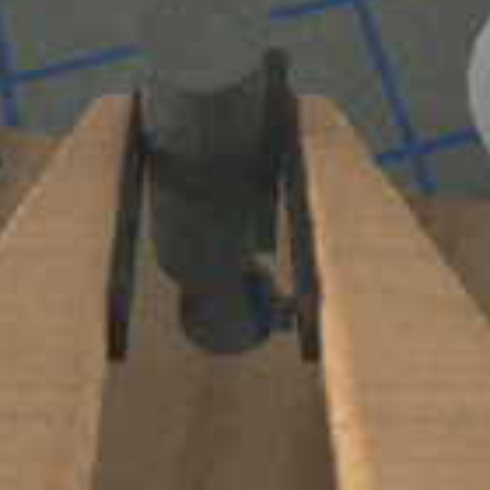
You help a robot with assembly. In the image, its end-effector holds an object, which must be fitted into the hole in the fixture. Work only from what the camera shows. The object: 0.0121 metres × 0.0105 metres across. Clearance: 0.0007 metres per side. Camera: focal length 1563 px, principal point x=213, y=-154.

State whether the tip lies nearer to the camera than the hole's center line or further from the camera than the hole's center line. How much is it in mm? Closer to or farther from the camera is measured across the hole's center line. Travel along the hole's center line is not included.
Nearer, 4 mm
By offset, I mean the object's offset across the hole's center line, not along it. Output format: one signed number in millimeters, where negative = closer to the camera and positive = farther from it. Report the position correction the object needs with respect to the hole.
4
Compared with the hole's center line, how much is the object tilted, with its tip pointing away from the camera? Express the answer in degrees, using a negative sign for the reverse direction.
-1
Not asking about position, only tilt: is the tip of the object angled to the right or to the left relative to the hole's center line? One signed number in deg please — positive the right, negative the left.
-4
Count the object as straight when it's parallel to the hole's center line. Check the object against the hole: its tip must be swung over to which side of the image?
Right
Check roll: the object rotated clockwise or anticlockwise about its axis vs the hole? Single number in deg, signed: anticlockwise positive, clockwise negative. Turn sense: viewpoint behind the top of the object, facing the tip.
12
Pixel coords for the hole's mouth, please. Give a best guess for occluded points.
x=228, y=304
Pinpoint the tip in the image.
x=204, y=241
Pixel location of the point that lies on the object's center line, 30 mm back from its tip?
x=203, y=77
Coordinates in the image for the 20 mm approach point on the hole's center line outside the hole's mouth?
x=218, y=226
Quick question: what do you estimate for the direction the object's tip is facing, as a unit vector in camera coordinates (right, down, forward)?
[0.00, 0.65, 0.76]
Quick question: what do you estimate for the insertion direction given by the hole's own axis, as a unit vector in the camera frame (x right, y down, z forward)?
[0.06, 0.63, 0.78]
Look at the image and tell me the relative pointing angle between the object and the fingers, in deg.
53°
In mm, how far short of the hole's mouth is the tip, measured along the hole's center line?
26 mm
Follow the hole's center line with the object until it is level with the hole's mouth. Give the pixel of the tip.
x=219, y=342
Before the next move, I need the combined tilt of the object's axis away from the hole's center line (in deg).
4°
